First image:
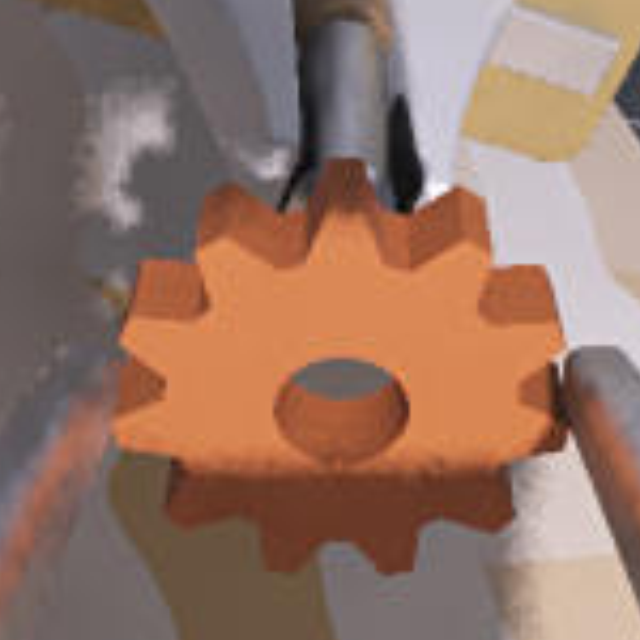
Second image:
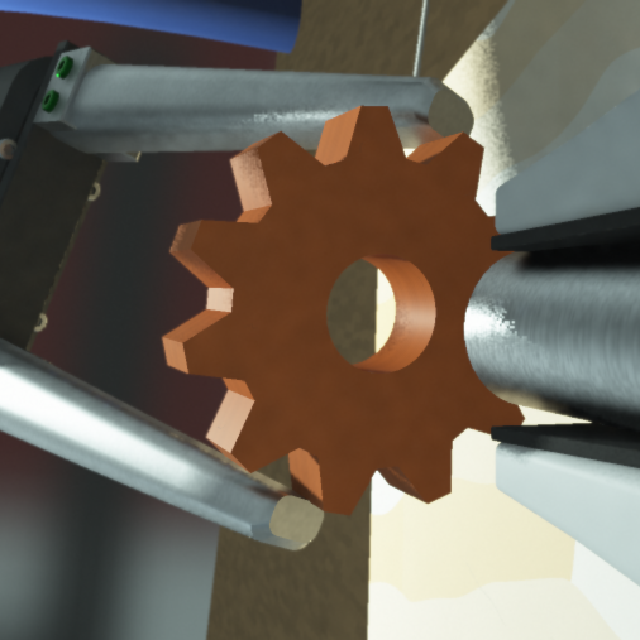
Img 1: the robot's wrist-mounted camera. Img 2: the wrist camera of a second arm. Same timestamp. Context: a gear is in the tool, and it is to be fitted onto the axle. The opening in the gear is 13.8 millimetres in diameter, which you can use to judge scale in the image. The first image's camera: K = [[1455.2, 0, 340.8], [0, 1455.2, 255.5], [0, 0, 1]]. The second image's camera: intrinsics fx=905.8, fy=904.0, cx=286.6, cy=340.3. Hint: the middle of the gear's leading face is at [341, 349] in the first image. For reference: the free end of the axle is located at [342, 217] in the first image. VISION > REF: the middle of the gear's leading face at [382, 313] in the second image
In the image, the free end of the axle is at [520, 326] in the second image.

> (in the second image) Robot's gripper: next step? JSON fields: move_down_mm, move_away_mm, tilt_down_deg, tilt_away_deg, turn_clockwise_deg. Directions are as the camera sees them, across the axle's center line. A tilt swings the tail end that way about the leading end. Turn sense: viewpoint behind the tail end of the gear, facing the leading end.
{"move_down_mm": 0.1, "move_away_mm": 0.0, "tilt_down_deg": 0, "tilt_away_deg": 0, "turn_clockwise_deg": 0}
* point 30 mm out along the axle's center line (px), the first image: [342, 362]
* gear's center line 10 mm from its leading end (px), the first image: [341, 407]
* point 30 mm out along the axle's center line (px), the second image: [373, 313]
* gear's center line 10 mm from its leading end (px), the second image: [347, 310]
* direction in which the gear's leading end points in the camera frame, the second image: [0.33, 0.07, -0.94]
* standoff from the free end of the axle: 27.6 mm
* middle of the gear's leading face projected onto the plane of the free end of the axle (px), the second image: [520, 325]
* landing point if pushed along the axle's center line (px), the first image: [341, 217]
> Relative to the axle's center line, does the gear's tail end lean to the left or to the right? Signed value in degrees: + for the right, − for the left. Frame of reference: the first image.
0
